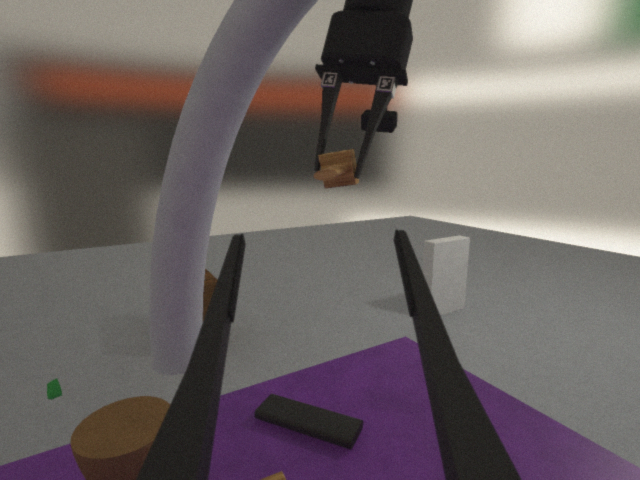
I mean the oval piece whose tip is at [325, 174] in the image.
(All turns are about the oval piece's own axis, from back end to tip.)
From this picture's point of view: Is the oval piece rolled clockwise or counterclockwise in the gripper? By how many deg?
counterclockwise, 16°

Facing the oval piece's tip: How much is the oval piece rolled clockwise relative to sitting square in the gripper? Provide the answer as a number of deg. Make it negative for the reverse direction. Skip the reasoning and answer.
-16
